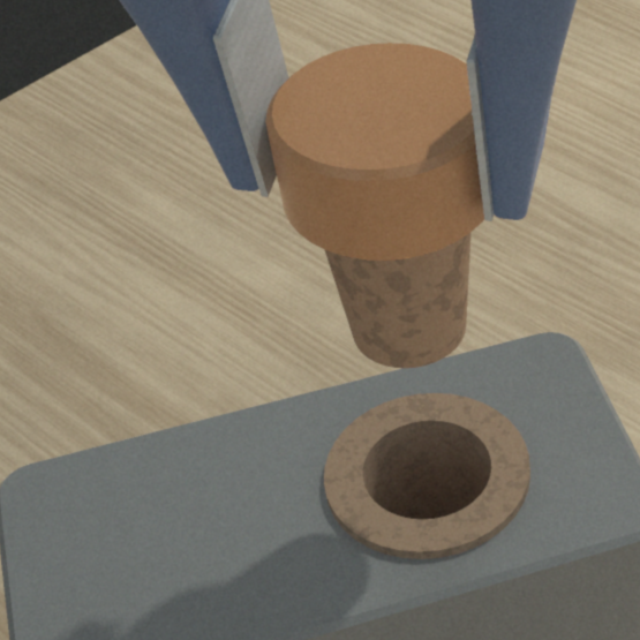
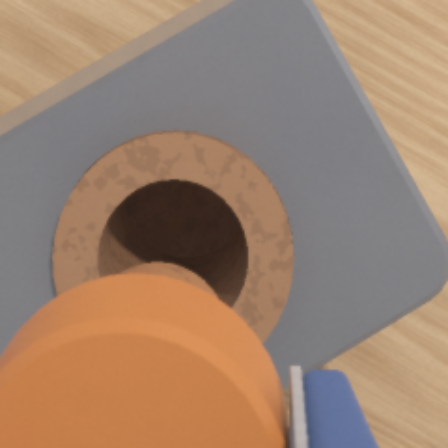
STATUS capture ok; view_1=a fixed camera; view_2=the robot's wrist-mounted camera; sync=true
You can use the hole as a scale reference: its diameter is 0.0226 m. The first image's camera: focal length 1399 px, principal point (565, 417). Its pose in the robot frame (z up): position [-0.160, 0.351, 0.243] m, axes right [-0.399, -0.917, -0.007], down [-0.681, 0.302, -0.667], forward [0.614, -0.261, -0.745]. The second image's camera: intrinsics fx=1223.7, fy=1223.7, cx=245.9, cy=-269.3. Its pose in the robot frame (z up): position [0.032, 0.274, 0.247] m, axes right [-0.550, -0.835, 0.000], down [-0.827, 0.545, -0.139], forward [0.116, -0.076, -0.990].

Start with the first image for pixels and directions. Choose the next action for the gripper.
It's lined up and straight, so slide it straight in.
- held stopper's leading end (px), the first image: (409, 327)
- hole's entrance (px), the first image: (427, 468)
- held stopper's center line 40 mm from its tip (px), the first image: (381, 116)
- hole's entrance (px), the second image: (173, 257)
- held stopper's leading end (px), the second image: (156, 339)
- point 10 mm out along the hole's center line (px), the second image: (168, 278)
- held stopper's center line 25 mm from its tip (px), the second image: (136, 425)
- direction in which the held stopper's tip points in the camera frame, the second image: [0.01, 0.14, 0.99]
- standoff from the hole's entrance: 34.5 mm
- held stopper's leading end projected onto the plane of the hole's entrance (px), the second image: (173, 257)
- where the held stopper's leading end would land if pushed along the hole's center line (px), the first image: (427, 468)
